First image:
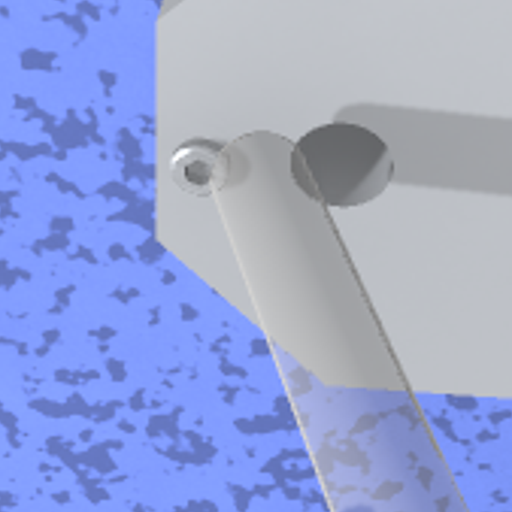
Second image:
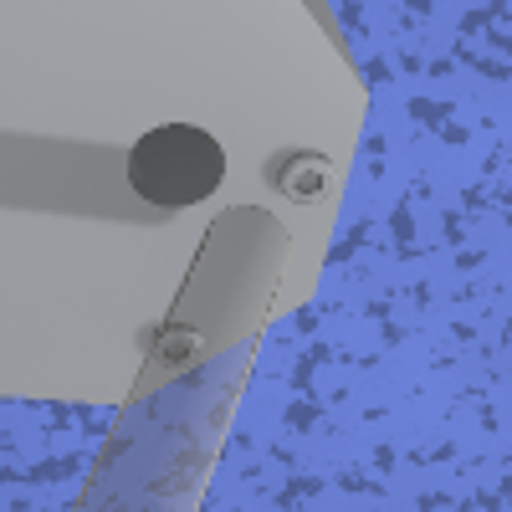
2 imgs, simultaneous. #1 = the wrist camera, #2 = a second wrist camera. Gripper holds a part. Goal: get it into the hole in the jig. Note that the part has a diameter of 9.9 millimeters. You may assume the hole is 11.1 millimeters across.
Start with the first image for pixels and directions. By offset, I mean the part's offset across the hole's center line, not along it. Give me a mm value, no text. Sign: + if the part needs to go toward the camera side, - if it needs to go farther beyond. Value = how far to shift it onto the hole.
-3.5
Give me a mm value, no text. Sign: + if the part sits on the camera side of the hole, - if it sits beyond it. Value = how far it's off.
3.5
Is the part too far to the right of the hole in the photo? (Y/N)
N
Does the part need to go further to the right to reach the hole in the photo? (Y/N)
Y
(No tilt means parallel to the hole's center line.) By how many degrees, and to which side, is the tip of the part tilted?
19° to the left
